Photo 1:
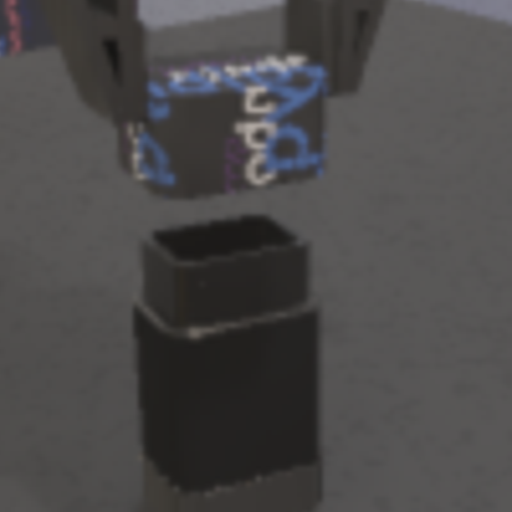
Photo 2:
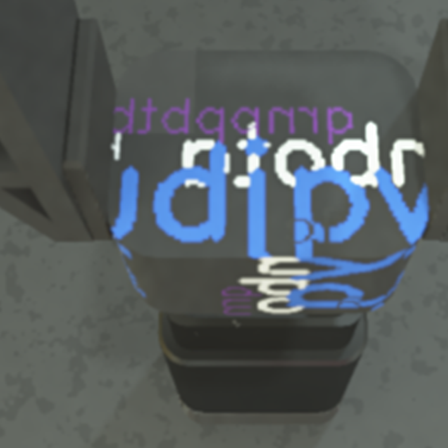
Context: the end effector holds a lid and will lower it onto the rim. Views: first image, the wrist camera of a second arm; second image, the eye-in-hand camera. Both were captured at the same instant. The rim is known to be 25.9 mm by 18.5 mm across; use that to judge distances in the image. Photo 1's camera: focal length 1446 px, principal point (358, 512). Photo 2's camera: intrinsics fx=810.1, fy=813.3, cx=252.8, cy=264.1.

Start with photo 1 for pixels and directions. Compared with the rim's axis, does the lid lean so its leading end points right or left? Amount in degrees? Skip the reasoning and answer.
0.0°
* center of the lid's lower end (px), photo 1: (221, 168)
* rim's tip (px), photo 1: (224, 237)
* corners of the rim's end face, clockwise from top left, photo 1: (134, 232), (267, 209), (314, 242), (176, 268)
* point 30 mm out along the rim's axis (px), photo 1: (218, 62)
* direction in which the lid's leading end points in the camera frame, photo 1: [-0.02, 0.85, 0.53]
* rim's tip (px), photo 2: (263, 259)
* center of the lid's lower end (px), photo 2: (265, 219)
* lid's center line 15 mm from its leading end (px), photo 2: (267, 156)
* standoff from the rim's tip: 1.22 cm
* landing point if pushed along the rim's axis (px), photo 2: (263, 259)
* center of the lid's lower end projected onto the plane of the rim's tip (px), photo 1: (224, 237)
